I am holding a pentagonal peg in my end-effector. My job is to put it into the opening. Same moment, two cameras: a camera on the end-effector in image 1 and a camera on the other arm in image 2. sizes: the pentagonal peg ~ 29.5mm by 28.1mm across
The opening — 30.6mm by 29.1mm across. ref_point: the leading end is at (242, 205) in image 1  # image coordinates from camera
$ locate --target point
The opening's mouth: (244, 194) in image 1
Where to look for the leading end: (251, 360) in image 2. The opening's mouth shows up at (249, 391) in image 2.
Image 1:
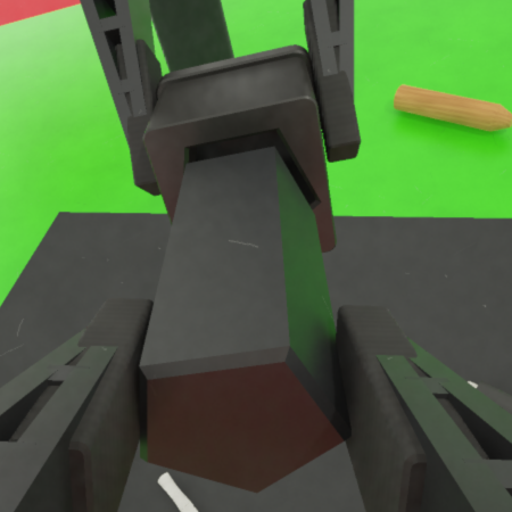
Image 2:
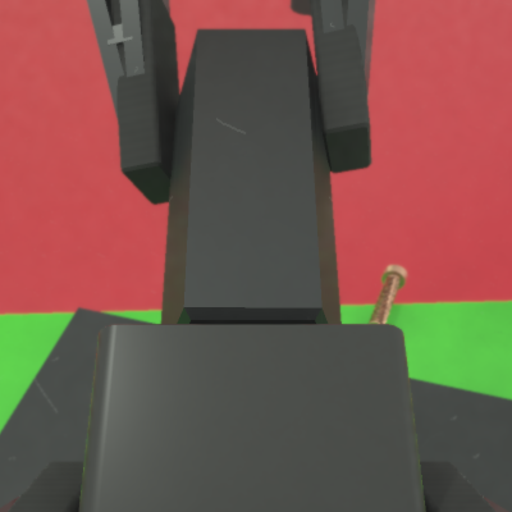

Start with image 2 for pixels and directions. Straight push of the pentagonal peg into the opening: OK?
Yes. It's lined up and straight, so guide it straight in.
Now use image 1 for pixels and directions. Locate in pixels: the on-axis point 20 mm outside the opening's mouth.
(243, 245)
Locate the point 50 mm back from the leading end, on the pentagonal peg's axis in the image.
(237, 383)
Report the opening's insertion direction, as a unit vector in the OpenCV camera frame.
[0.04, -0.57, 0.82]
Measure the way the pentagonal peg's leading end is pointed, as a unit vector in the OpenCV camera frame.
[0.04, -0.57, 0.82]
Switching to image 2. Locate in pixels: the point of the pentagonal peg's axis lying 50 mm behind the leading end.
(250, 118)
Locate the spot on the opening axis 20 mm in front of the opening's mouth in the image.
(249, 278)
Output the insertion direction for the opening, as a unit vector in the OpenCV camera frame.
[0.00, 0.91, -0.41]
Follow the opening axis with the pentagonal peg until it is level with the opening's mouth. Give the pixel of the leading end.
(251, 390)
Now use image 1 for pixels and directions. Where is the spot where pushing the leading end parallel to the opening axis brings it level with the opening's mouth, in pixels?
(243, 194)
